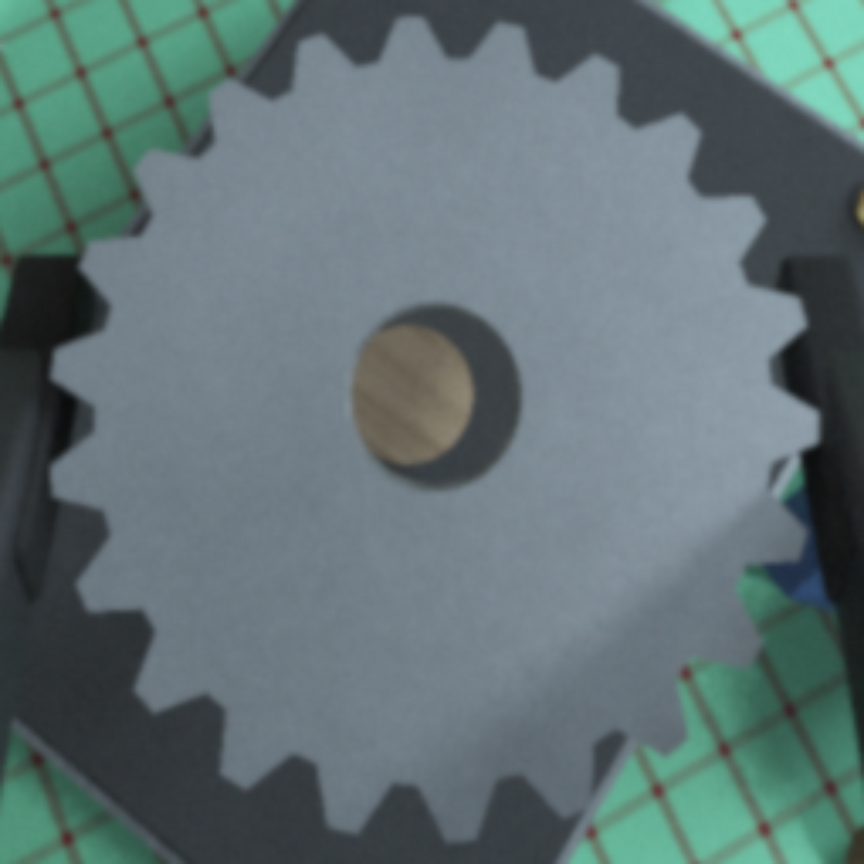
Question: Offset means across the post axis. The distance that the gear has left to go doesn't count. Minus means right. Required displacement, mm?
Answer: 2.6 mm

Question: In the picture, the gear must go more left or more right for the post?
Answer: More left
